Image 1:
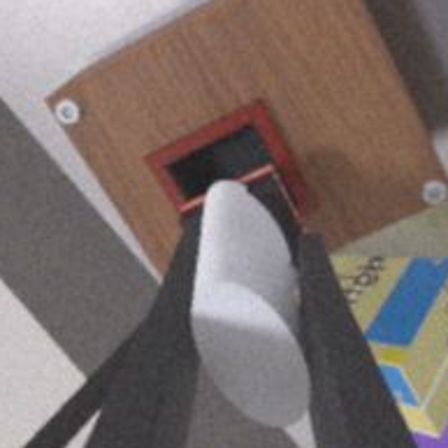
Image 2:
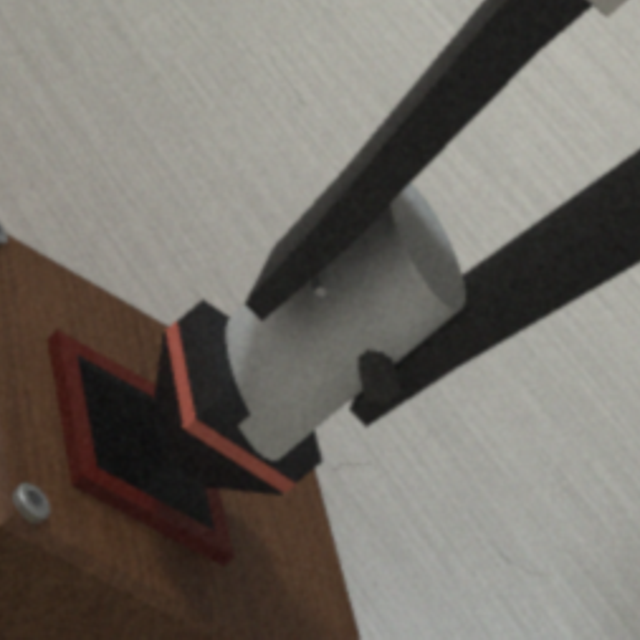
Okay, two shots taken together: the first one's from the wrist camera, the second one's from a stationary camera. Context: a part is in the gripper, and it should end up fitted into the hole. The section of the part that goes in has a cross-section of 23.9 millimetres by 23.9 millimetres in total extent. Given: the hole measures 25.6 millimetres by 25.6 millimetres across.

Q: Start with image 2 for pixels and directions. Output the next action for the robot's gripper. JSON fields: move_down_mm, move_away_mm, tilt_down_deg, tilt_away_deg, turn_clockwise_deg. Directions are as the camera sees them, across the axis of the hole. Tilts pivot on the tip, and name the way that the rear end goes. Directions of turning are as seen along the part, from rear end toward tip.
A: {"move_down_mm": -4.8, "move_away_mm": 2.7, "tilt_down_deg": -2, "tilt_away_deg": -1, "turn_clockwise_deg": -2}

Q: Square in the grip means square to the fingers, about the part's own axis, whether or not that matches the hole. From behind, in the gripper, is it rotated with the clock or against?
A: against

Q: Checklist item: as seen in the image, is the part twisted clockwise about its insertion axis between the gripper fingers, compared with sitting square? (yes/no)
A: No
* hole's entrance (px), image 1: (232, 184)
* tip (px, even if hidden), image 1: (247, 206)
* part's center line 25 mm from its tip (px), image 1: (249, 254)
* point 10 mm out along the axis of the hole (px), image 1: (230, 201)
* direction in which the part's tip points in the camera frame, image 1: [-0.02, -0.28, 0.96]
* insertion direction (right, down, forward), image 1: [0.02, -0.29, 0.96]
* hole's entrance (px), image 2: (145, 441)
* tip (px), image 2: (179, 448)
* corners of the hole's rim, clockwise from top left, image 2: (80, 358), (187, 418), (210, 525), (100, 465)
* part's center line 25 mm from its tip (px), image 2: (280, 363)
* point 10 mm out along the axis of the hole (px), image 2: (182, 406)
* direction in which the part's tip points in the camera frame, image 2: [-0.67, 0.67, 0.33]
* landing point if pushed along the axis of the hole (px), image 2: (158, 467)
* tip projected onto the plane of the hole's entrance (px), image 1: (248, 197)
